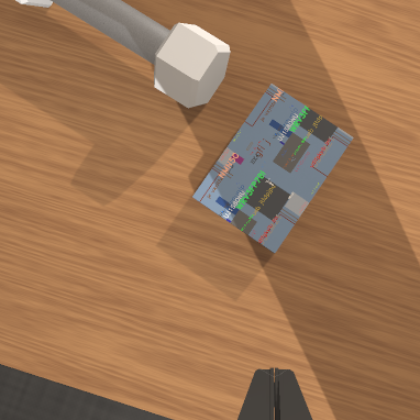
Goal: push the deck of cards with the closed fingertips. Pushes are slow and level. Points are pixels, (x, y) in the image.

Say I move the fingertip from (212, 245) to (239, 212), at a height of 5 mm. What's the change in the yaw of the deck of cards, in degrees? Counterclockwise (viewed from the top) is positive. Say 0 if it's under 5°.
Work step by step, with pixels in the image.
In the image, it goes mostly up.
The center of mass is at (273, 170).
The push's line passes through the center of mass.
Pushing up, through the center of mass, slides it with almost no turn.
Answer: 0
